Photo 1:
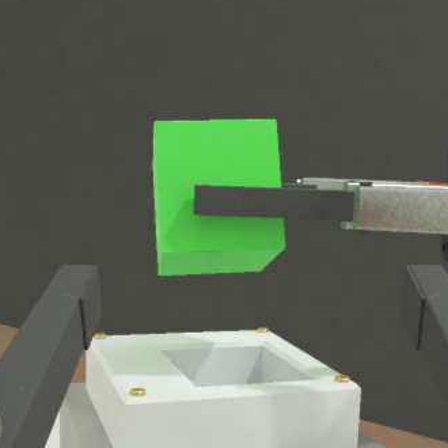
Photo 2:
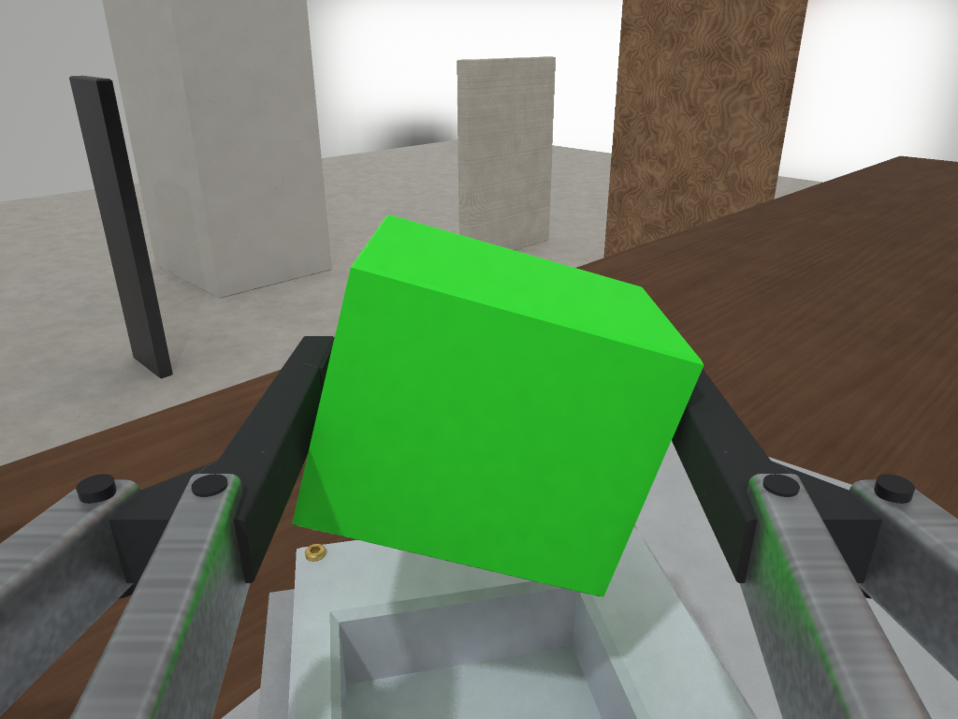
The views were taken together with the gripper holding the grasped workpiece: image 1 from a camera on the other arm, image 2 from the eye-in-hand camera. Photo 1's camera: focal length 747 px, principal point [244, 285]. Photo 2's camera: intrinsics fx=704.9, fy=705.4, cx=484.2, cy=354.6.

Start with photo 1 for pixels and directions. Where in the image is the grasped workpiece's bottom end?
[216, 263]

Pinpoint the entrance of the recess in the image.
[234, 360]

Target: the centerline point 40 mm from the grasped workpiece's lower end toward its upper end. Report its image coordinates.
[210, 166]

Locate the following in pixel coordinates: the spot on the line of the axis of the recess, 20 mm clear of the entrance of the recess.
[236, 314]

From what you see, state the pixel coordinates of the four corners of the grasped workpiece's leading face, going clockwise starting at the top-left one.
[162, 254], [283, 249], [260, 271], [159, 275]

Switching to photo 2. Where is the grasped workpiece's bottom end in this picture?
[454, 495]

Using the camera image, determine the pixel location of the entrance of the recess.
[480, 674]

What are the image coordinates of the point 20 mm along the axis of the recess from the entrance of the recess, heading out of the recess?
[480, 607]

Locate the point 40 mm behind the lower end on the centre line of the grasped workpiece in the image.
[509, 323]

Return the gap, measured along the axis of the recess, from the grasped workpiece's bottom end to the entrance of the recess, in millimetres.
41.5 mm

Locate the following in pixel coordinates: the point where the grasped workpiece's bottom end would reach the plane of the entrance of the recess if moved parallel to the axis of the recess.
[457, 640]

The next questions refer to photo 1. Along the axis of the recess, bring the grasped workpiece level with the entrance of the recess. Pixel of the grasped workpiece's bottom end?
[213, 364]

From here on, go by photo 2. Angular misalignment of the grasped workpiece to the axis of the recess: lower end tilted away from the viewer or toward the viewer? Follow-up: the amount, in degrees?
Toward, 3 degrees

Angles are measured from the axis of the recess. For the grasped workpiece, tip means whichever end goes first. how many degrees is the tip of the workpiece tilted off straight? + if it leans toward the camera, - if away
+3°

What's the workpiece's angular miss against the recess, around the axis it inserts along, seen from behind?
12 degrees clockwise

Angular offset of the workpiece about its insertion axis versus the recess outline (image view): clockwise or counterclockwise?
clockwise

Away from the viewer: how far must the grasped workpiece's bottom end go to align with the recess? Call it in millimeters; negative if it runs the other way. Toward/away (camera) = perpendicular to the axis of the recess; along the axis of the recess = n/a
-9.8

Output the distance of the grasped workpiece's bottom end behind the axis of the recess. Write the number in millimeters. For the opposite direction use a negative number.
+9.8

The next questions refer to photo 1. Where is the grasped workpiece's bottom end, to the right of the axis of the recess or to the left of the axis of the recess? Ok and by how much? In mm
Left, 9.0 mm

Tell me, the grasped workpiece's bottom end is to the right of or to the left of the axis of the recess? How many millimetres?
Left, 9.0 mm

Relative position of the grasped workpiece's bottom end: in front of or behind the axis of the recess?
In front

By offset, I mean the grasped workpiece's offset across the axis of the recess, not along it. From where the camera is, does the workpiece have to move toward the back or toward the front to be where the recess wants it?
back

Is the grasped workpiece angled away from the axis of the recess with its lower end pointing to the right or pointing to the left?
Right

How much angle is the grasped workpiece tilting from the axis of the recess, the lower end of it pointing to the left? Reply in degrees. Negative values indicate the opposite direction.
-6
